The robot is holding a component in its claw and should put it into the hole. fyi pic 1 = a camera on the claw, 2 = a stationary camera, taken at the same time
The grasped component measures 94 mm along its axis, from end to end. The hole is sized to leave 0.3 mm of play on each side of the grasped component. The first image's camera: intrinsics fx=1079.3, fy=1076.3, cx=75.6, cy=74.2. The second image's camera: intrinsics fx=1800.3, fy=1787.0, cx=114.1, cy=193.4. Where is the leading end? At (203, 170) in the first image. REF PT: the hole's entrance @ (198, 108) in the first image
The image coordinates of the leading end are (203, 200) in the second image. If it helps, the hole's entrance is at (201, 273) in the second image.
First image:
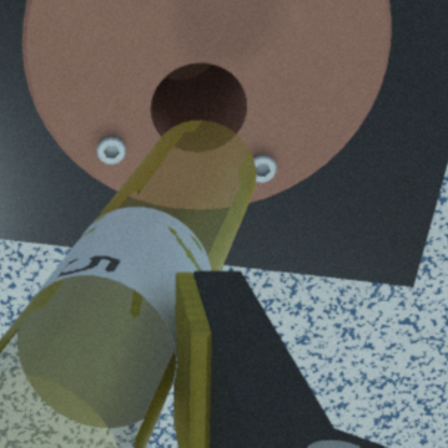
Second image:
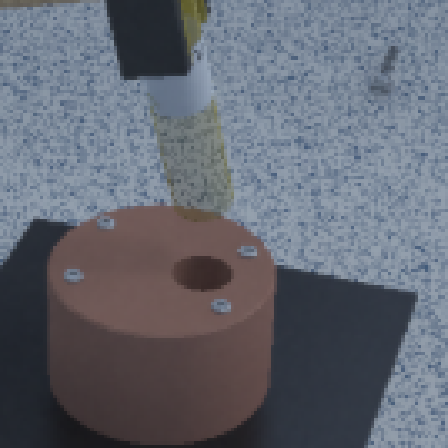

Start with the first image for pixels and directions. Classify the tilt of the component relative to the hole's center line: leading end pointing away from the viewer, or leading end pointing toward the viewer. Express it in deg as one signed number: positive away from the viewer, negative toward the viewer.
12
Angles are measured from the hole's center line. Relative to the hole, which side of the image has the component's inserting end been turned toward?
Right
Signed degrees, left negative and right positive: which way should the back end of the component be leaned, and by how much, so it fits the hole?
+14°
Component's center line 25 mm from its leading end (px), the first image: (174, 218)
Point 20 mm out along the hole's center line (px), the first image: (210, 149)
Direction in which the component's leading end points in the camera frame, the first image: [0.28, -0.21, 0.93]
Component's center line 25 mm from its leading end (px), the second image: (191, 146)
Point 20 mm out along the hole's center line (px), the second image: (203, 221)
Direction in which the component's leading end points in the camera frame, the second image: [0.18, 0.65, 0.74]
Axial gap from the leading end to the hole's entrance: 29.1 mm
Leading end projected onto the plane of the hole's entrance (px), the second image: (200, 277)
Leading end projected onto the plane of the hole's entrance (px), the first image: (187, 108)
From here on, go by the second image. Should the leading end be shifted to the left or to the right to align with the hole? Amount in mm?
0.3 mm right
